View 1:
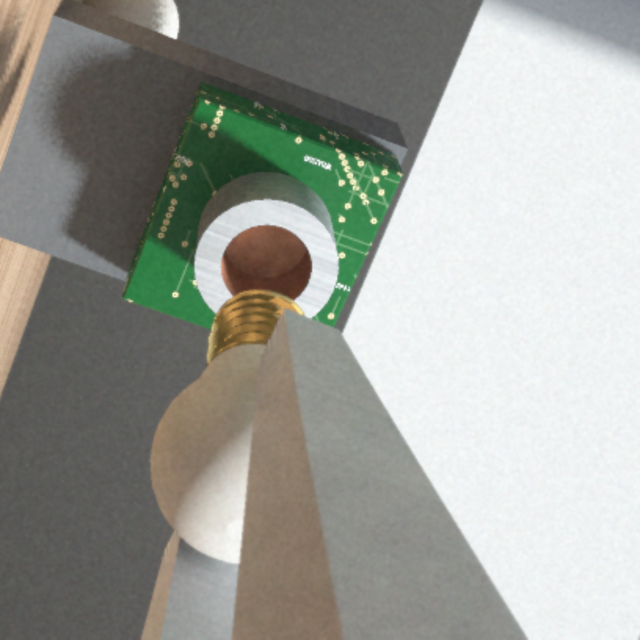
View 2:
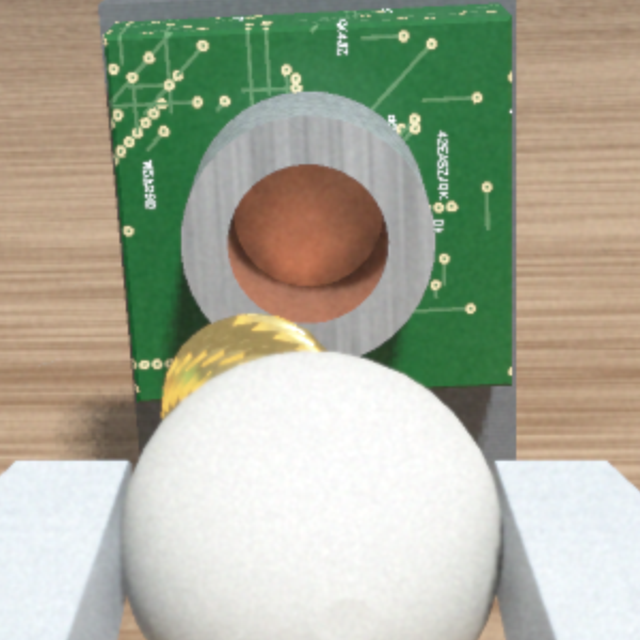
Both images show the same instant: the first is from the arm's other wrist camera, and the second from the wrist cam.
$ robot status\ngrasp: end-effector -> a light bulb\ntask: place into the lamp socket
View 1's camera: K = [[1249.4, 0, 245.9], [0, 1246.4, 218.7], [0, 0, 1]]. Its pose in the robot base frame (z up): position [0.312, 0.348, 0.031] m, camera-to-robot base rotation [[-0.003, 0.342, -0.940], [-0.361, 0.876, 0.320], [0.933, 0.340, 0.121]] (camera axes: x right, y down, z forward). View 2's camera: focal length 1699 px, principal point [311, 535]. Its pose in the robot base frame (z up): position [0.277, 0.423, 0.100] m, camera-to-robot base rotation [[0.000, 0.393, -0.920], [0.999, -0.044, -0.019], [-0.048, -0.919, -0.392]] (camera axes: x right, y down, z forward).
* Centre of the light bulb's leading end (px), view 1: [261, 328]
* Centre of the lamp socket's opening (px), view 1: [266, 267]
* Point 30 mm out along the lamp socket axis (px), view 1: [269, 345]
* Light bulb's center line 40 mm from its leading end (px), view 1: [242, 527]
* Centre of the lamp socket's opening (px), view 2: [308, 245]
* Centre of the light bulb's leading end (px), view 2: [249, 397]
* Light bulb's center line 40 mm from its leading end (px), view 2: [344, 620]
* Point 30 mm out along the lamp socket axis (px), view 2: [307, 334]
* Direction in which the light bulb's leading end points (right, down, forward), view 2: [-0.16, -0.38, 0.91]
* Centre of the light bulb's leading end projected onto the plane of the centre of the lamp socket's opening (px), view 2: [261, 278]
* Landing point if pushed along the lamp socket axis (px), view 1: [259, 237]

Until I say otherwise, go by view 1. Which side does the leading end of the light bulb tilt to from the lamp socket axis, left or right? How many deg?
Right, 4°

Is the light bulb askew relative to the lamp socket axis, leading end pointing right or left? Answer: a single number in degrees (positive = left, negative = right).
-4

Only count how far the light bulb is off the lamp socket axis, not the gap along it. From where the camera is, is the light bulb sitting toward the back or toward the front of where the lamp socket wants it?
front

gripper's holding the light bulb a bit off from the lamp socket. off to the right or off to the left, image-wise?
to the left

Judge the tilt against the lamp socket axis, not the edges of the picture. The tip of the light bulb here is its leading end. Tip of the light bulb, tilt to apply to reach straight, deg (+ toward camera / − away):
-9°

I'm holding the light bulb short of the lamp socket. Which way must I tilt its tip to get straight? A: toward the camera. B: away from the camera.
B

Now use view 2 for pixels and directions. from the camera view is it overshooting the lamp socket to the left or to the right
to the left

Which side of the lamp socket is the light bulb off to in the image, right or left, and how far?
Left, 4.4 mm
